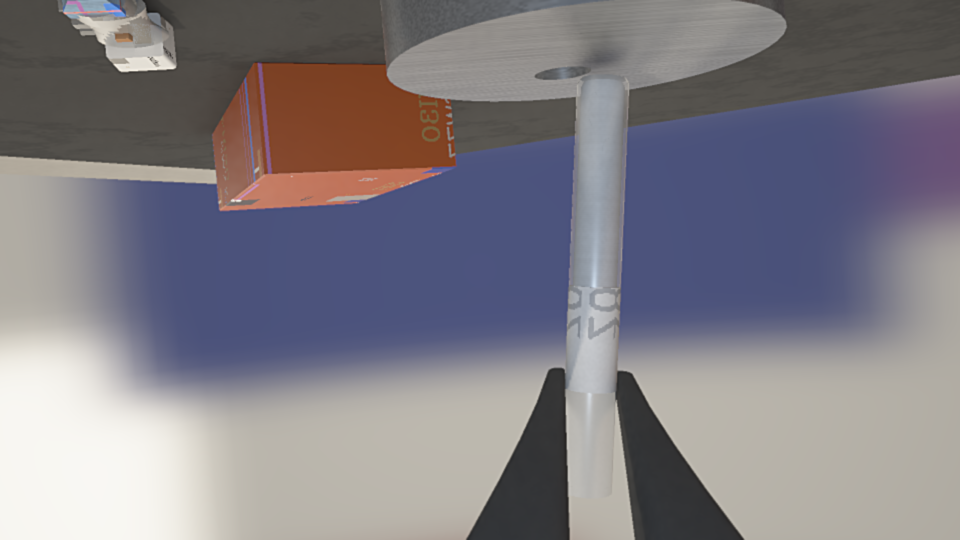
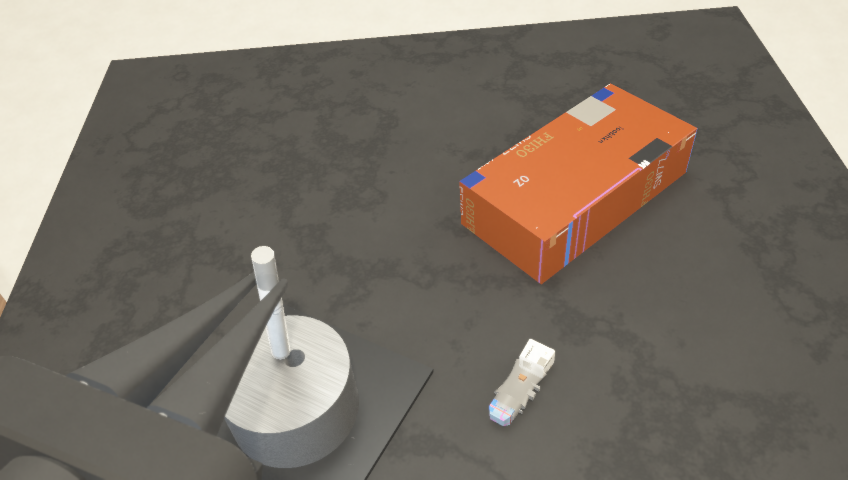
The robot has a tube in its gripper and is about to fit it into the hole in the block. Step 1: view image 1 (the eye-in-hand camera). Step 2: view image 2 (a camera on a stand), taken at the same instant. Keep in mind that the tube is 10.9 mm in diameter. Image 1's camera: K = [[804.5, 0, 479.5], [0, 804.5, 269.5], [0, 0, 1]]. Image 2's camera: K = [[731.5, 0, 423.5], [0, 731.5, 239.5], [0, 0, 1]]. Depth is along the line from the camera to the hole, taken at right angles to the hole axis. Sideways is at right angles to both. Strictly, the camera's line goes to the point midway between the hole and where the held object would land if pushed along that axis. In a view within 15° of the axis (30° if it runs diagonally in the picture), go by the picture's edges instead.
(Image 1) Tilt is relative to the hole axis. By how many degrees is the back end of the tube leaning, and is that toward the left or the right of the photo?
7.2°, toward the left.
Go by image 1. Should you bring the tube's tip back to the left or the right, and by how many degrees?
The left, 7.2°
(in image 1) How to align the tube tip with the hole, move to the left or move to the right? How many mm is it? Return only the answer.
left, 8.4 mm
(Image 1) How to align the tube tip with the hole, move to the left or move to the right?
left
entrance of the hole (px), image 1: [562, 73]
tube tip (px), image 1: [603, 79]
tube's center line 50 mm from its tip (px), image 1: [593, 314]
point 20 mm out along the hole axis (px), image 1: [570, 167]
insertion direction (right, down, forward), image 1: [-0.09, -1.00, -0.02]
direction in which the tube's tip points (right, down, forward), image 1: [0.04, -1.00, -0.03]
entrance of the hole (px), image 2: [294, 358]
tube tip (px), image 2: [280, 351]
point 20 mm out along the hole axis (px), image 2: [287, 337]
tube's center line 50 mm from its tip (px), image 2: [271, 300]
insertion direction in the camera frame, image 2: [0.07, 0.68, 0.73]
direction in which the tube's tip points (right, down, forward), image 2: [-0.05, 0.65, 0.76]
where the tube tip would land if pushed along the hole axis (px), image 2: [281, 353]
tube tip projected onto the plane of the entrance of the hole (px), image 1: [602, 69]
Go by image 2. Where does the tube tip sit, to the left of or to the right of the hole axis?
left
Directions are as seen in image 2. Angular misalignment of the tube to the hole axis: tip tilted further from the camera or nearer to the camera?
further
